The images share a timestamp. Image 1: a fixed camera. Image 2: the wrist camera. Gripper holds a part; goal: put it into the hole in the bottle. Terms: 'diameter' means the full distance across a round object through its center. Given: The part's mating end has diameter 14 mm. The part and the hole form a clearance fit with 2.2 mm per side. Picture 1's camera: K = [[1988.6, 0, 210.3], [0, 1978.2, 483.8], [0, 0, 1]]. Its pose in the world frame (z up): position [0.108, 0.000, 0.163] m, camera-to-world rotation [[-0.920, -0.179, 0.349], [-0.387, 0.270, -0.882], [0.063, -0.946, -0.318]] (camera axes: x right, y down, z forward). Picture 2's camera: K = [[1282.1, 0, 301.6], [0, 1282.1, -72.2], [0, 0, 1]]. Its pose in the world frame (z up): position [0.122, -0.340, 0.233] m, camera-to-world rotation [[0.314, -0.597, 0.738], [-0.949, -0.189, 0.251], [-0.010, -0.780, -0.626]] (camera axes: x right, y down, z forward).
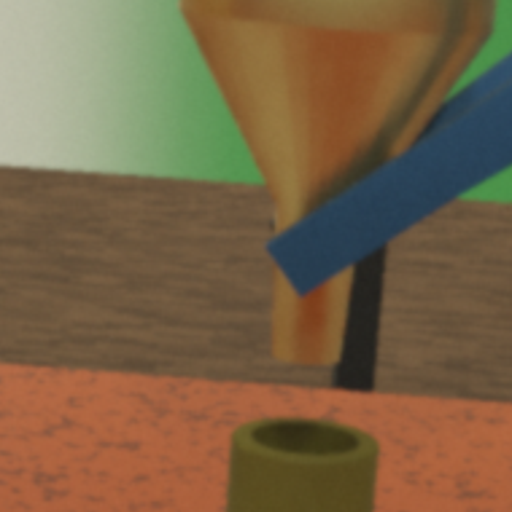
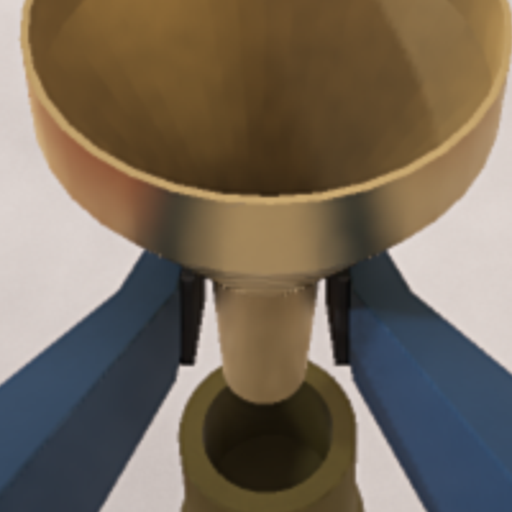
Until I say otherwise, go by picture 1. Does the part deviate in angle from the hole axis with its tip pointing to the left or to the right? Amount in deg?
Left, 0.4 degrees

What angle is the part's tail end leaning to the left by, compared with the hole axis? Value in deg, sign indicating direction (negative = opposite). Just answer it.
-0.4

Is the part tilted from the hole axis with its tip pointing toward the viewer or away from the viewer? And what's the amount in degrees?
Toward, 2.0 degrees

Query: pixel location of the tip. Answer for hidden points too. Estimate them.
[305, 356]

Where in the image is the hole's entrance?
[305, 438]

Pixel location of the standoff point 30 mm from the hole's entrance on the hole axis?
[319, 264]

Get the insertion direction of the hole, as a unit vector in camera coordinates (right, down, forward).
[-0.06, 0.95, 0.32]

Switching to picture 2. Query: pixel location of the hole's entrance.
[267, 429]

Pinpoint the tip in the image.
[264, 365]

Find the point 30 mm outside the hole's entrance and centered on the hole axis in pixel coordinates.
[261, 302]

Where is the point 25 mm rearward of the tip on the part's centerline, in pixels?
[265, 250]

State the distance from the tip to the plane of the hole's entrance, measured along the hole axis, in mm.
14 mm

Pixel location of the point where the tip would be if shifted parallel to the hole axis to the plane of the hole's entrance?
[267, 422]

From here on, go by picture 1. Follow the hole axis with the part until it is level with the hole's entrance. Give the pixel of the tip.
[298, 437]

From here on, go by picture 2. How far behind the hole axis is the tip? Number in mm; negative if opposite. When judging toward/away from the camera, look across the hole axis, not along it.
1
